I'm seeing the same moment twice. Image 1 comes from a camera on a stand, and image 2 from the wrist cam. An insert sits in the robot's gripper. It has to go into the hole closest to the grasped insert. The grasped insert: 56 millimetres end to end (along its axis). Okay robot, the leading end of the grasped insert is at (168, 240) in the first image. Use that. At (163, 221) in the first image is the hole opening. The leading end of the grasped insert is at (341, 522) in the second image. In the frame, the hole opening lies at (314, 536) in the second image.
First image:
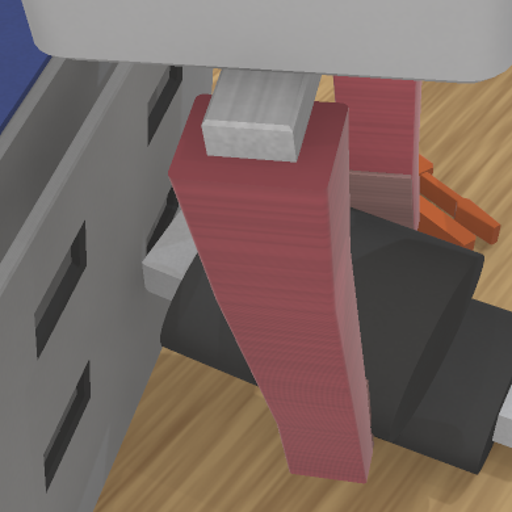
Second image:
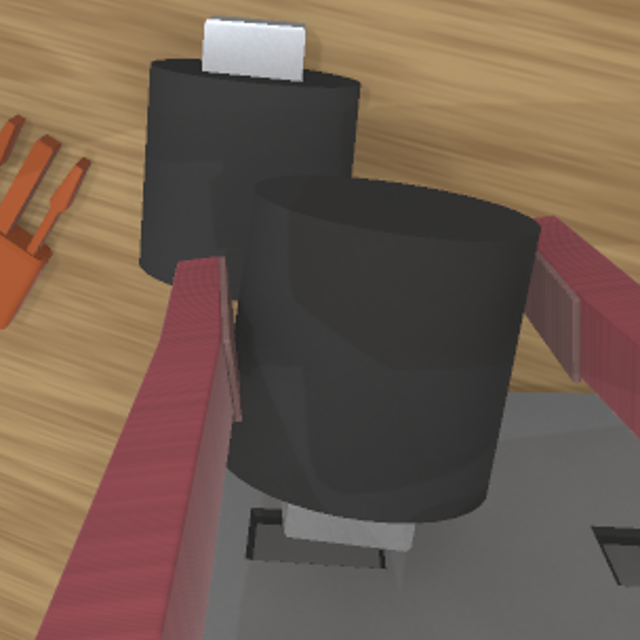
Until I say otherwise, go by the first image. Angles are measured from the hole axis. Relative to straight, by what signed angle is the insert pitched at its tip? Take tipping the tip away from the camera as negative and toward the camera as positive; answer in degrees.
-10°

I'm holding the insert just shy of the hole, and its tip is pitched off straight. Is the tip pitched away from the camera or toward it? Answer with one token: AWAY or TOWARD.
AWAY

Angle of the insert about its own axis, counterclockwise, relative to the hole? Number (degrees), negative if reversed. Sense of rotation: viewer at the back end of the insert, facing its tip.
9

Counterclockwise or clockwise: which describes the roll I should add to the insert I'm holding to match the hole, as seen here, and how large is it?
Clockwise, 9°.
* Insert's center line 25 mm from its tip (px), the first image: (283, 284)
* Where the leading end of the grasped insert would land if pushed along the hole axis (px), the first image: (156, 237)

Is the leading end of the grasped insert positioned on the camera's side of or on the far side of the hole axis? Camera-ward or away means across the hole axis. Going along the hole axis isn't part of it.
Camera's side

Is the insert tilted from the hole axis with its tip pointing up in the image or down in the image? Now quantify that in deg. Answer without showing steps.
9° up
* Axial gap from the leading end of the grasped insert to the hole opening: 2.6 mm
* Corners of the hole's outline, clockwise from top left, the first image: (178, 174), (177, 206), (147, 270), (147, 238)
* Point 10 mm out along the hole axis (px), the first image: (212, 231)
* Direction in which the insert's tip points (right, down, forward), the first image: [-0.88, -0.34, 0.34]
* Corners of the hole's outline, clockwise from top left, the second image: (255, 511), (375, 518), (380, 563), (250, 554)
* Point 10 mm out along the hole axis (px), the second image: (308, 481)
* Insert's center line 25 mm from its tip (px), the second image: (364, 387)
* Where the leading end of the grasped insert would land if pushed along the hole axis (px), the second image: (343, 536)

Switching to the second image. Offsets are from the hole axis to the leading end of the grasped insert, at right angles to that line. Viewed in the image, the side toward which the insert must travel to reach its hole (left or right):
Left

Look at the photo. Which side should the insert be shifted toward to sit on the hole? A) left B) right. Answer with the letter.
A
